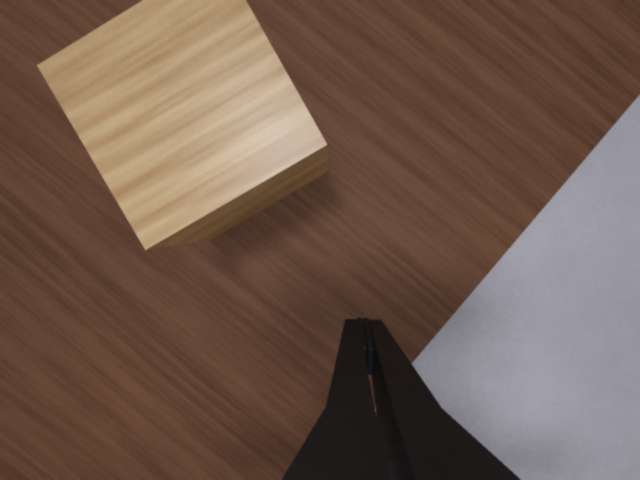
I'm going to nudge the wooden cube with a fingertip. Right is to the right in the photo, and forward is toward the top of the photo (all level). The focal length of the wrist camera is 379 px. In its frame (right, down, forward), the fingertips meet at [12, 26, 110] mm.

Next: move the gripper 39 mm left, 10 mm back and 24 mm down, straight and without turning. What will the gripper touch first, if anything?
The table
